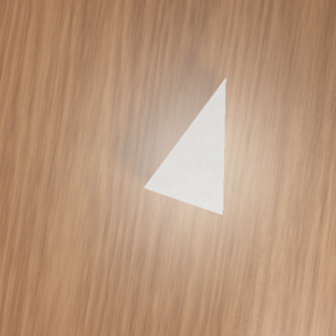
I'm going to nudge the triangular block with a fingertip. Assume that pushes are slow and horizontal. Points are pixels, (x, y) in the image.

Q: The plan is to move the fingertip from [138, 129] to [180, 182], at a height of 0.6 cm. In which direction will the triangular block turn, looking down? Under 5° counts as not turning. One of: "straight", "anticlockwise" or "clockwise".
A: anticlockwise
